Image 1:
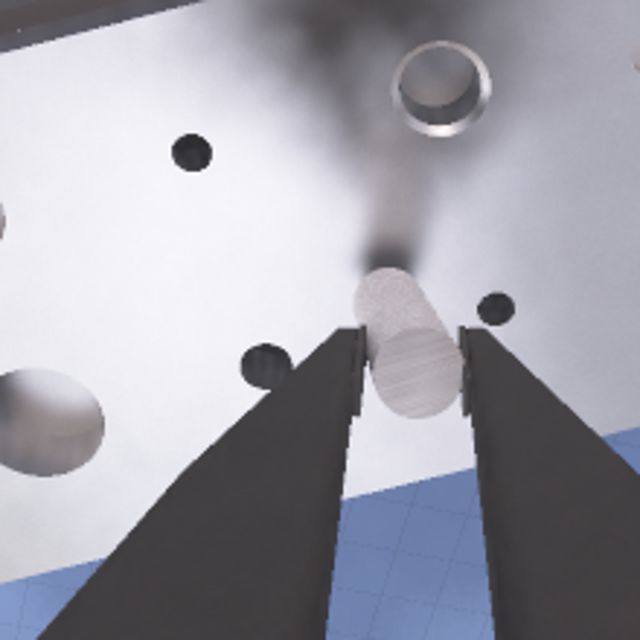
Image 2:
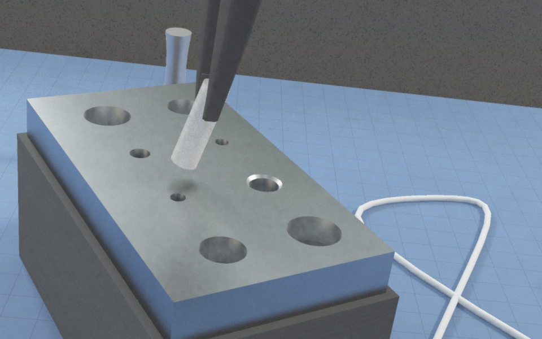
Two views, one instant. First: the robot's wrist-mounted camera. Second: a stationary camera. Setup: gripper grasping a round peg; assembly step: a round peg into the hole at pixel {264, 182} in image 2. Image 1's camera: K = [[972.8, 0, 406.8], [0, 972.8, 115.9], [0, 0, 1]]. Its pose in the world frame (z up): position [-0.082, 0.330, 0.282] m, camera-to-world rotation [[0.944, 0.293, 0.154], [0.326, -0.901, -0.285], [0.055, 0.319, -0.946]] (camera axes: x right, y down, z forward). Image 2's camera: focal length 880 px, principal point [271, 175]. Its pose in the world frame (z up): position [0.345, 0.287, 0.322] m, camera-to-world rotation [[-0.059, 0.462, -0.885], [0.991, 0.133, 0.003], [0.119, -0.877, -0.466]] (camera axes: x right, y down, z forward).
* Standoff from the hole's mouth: 7.6 mm
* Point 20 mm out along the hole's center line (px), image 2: [268, 147]

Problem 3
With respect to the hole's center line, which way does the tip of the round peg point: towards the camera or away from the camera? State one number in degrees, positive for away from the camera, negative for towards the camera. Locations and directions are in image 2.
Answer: -0.6
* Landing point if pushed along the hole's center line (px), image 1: [386, 284]

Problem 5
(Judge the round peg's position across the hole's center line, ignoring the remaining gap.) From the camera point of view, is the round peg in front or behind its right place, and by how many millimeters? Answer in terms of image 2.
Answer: In front, 1.0 mm

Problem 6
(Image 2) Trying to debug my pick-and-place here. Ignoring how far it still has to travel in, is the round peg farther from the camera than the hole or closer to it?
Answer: Closer
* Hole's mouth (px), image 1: [441, 89]
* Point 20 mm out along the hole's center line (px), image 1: [451, 124]

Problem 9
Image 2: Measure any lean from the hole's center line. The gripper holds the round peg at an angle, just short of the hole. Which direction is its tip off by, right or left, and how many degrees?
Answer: Left, 16.7 degrees
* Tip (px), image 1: [388, 303]
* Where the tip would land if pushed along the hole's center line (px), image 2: [182, 175]
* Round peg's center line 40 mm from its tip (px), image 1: [415, 364]
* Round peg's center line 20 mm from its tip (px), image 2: [198, 128]
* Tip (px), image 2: [183, 161]
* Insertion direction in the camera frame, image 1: [-0.06, -0.32, 0.95]
